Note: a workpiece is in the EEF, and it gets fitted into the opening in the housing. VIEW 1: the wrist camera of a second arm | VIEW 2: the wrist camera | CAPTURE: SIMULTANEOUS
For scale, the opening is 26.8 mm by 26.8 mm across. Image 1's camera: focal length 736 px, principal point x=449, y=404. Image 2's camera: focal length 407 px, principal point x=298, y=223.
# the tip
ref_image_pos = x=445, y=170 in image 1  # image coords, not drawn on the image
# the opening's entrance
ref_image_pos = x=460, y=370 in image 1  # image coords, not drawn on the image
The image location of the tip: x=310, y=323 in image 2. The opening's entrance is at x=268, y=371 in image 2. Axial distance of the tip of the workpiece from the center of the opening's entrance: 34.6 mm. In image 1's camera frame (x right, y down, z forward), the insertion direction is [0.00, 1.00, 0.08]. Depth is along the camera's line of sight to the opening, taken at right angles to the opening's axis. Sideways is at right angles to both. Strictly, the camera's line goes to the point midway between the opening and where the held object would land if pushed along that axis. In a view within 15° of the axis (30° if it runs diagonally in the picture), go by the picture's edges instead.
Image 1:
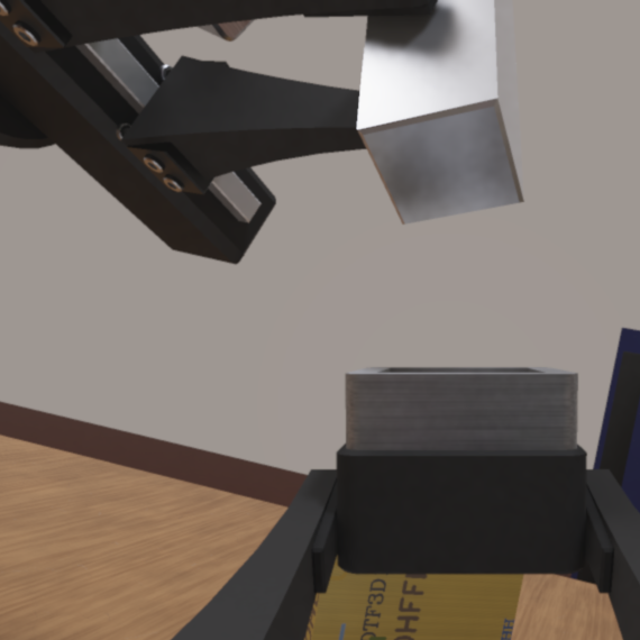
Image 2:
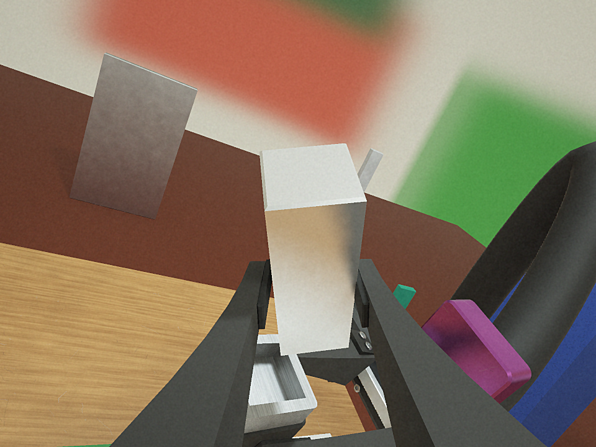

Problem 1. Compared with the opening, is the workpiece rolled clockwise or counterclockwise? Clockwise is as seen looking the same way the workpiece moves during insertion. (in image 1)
clockwise
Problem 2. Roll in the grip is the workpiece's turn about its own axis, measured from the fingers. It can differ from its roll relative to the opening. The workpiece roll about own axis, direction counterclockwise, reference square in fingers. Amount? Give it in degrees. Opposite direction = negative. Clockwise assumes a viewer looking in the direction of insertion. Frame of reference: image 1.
6
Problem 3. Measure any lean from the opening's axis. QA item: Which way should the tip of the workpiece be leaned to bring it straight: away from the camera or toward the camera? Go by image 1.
The tip should be leaned 33° away from the camera.
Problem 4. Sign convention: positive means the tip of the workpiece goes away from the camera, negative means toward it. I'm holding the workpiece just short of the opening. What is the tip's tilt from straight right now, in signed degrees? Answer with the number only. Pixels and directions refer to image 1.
-33
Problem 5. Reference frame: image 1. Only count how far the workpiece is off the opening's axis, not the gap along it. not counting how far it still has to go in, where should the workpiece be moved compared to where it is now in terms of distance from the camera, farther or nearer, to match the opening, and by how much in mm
nearer, 1.1 mm
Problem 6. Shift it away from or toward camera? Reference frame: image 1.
Toward
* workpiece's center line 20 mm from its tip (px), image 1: x=446, y=92
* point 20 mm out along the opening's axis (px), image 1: x=460, y=255
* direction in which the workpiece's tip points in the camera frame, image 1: [-0.01, 0.88, -0.47]
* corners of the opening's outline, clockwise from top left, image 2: x=230, y=344, x=283, y=342, x=306, y=397, x=249, y=405
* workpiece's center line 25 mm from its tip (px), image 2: x=309, y=281
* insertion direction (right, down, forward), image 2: [-0.48, 0.75, 0.46]
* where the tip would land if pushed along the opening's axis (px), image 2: x=267, y=376
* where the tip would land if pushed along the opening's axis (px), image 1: x=445, y=369
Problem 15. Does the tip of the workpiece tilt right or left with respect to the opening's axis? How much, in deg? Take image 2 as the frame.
right, 19°
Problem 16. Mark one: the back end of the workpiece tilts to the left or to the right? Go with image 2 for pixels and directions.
left
